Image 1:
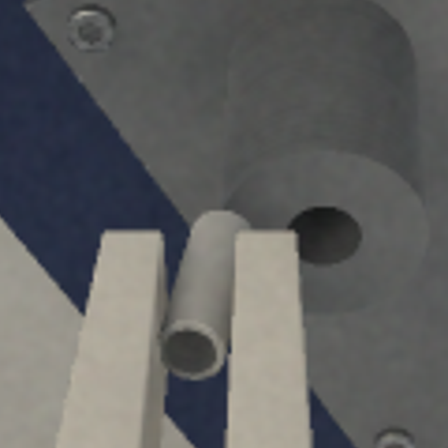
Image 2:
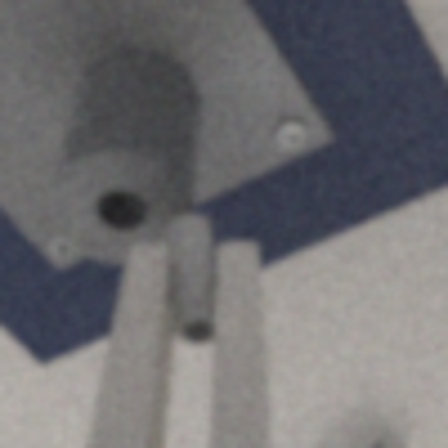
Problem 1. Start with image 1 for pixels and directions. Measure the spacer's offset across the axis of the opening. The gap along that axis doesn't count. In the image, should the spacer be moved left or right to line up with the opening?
Right
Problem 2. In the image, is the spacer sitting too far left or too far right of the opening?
Left
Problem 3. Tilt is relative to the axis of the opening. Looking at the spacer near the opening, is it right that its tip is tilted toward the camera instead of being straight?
No
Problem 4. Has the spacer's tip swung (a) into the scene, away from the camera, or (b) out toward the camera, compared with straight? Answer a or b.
a
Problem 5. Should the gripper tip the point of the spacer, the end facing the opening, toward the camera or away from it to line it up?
Toward the camera
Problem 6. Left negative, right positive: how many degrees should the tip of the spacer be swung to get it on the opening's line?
-6°
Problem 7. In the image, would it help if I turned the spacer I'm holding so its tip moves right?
No
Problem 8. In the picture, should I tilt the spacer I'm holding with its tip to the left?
Yes
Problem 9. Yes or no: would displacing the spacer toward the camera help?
No
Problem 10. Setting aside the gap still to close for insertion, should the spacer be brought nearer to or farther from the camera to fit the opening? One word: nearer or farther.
farther
